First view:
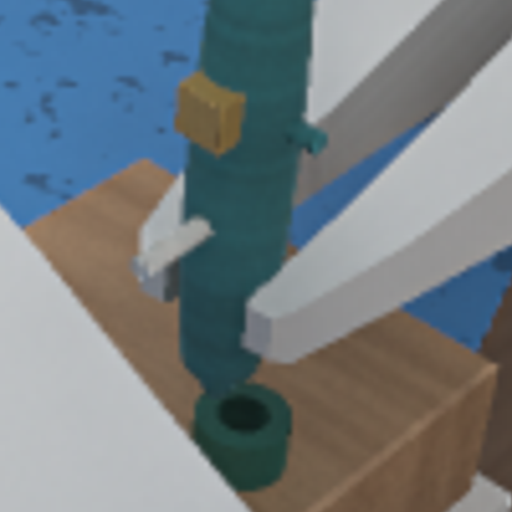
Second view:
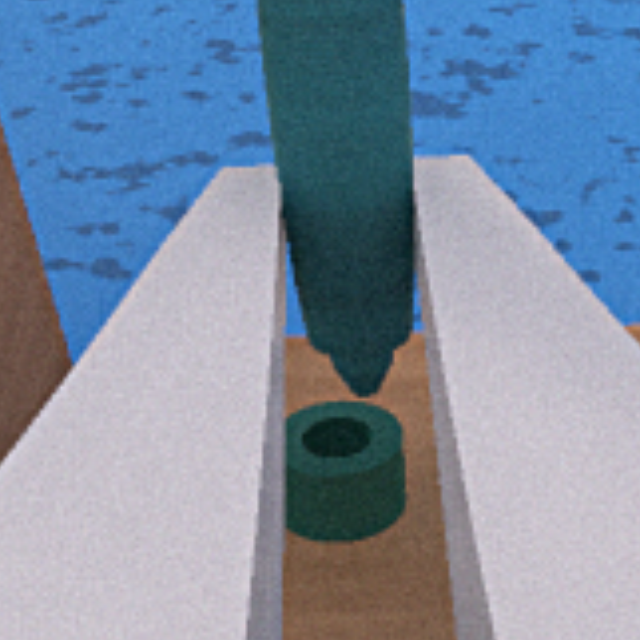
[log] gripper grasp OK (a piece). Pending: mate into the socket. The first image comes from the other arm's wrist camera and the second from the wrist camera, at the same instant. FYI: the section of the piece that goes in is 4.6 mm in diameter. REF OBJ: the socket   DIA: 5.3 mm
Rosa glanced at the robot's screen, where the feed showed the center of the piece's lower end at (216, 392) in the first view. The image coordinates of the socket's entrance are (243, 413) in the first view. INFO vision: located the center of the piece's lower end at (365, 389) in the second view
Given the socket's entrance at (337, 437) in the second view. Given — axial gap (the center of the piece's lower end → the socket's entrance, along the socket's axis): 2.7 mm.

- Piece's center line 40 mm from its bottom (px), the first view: (254, 57)
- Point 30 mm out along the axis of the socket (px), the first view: (273, 168)
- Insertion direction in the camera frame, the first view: [-0.03, 0.81, 0.58]
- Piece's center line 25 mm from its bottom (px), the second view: (337, 77)
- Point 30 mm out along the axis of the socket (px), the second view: (310, 62)
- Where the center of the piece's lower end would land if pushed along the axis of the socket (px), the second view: (367, 420)
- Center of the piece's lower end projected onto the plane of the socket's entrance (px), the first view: (213, 412)
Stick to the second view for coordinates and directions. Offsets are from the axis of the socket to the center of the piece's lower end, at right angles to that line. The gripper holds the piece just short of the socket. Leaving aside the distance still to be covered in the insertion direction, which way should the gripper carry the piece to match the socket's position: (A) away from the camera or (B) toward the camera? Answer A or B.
B
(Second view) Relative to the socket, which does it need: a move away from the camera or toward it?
toward
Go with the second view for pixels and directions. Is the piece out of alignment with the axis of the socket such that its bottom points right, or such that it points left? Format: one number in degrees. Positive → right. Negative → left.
1.3
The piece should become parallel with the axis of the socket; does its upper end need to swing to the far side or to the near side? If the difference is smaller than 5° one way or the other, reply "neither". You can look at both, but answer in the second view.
neither
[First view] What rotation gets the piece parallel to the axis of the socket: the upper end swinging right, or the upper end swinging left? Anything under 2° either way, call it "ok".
ok
